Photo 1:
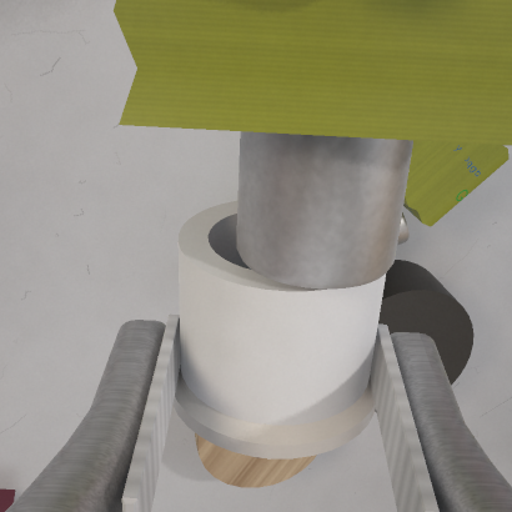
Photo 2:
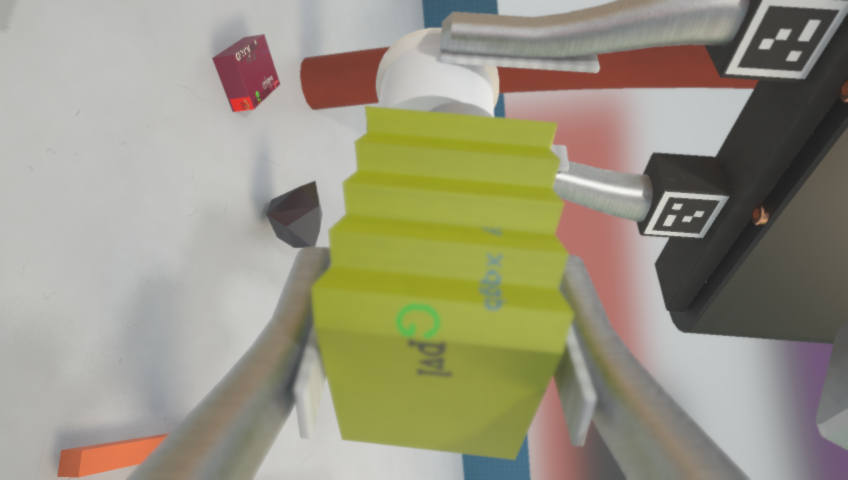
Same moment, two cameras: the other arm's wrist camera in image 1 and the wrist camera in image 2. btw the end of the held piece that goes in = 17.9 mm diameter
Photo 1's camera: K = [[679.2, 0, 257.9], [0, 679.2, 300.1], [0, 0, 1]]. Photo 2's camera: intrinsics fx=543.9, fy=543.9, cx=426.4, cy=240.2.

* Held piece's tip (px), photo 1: (314, 254)
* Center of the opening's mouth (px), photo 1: (283, 238)
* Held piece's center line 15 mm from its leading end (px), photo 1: (327, 121)
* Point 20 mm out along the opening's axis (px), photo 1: (295, 66)
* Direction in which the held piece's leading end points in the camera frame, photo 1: [-0.05, 0.88, 0.47]
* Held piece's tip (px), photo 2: (459, 137)
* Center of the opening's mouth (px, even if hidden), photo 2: (433, 147)
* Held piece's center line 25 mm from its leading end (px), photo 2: (449, 230)
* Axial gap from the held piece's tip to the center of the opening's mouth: 0.6 mm
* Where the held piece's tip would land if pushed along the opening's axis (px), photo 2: (459, 135)
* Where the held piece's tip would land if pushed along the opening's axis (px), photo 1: (314, 259)
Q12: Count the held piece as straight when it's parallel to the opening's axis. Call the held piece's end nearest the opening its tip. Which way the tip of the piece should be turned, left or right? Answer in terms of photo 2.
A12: It should be turned to the left.
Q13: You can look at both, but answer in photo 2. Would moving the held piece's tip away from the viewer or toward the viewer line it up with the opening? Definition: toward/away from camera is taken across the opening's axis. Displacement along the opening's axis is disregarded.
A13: Away
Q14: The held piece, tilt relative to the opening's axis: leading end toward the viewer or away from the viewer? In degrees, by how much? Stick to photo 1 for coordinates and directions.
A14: 3° toward
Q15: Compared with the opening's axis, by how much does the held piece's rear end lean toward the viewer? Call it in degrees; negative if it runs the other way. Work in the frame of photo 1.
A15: -3
